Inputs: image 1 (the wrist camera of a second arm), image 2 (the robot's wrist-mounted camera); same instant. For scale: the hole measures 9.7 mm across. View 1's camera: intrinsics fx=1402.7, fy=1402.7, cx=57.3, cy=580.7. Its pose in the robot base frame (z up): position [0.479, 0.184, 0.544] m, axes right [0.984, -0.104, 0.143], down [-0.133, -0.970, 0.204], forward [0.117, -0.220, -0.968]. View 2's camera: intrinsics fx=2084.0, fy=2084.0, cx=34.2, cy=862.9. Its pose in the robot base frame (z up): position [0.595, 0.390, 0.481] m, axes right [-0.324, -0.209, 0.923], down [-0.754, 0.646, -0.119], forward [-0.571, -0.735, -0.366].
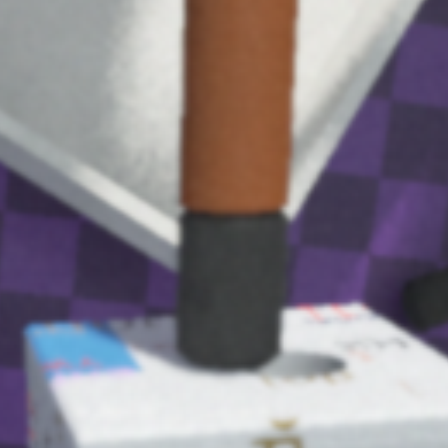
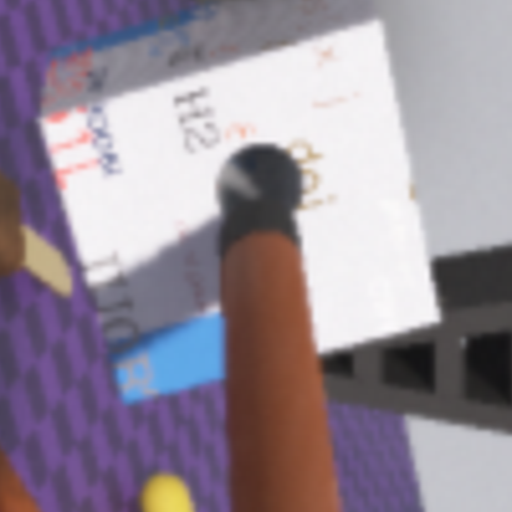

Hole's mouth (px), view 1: (289, 364)
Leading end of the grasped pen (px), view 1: (228, 361)
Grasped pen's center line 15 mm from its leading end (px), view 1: (234, 175)
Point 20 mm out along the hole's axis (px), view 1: (297, 111)
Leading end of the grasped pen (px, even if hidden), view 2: (259, 235)
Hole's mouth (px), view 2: (259, 188)
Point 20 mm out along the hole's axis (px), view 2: (267, 252)
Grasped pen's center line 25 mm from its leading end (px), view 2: (266, 315)
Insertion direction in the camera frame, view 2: [0.05, -0.58, 0.81]
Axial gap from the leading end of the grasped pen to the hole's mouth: 0.2 mm
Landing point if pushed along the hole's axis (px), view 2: (259, 235)
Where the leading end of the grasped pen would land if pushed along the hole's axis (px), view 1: (228, 364)
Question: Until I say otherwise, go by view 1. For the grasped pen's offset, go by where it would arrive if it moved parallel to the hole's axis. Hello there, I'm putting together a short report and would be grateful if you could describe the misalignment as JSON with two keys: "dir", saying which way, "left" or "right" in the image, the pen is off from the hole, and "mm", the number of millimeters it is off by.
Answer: {"dir": "left", "mm": 5.1}
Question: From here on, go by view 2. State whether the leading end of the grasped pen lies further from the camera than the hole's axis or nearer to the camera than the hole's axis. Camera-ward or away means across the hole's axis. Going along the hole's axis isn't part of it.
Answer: Further
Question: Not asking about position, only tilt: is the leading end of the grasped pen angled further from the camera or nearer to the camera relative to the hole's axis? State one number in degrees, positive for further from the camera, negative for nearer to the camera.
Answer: 1.3
